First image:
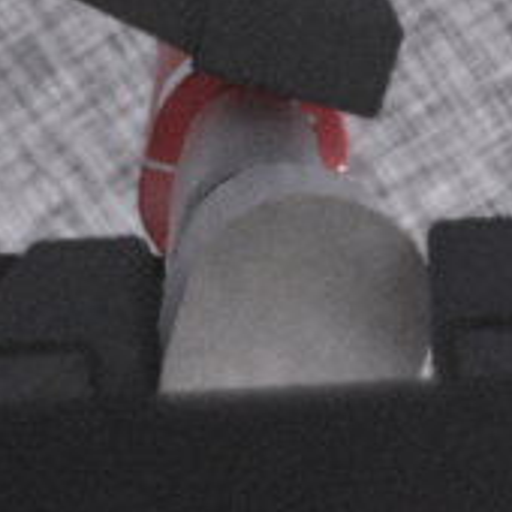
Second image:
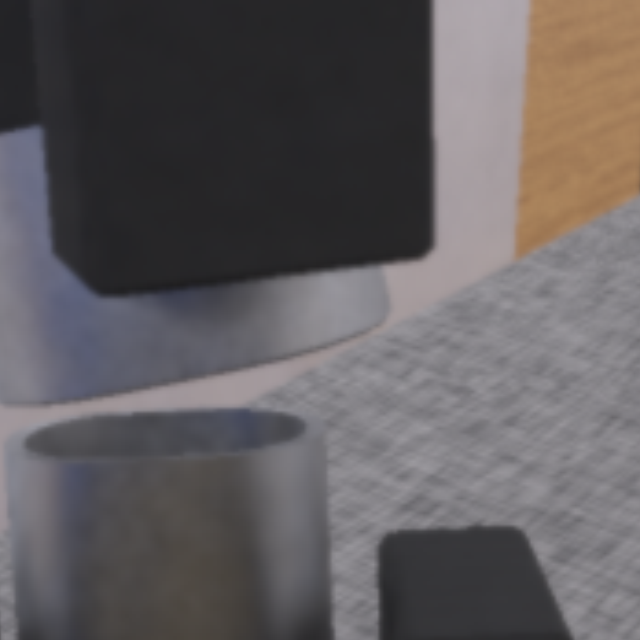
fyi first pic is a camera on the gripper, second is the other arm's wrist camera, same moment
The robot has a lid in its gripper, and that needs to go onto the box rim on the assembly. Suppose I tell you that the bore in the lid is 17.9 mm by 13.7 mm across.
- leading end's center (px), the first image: [280, 299]
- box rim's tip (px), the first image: [251, 256]
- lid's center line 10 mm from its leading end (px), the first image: [295, 335]
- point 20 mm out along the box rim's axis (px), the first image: [262, 371]
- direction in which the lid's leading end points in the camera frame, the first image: [-0.21, -0.09, 0.97]
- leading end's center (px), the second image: [193, 353]
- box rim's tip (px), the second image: [166, 432]
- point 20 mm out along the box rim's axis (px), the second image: [144, 50]
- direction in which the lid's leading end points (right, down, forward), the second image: [0.20, 0.97, 0.16]
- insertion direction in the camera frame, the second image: [0.04, 0.99, 0.16]
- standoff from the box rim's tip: 3.7 mm
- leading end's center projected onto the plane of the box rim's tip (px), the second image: [197, 420]
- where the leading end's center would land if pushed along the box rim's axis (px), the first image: [277, 280]
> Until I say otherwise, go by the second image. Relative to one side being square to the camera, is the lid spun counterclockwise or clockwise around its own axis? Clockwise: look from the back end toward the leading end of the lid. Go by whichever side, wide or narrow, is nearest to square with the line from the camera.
clockwise
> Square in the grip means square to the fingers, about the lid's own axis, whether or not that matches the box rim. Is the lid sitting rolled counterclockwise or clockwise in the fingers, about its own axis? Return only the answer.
clockwise
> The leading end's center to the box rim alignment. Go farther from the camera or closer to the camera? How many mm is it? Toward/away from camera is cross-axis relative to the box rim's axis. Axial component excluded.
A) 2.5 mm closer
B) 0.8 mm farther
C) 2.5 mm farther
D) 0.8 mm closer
A
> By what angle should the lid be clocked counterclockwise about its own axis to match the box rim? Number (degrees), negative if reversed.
2
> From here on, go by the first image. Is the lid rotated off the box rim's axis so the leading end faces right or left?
left
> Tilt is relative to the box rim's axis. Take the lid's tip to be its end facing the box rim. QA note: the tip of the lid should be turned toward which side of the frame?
Right
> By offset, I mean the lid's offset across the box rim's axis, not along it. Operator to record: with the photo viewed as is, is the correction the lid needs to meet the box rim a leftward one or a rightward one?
Leftward
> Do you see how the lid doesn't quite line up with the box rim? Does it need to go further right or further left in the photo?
It needs to go further left.
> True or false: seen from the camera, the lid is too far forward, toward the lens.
False
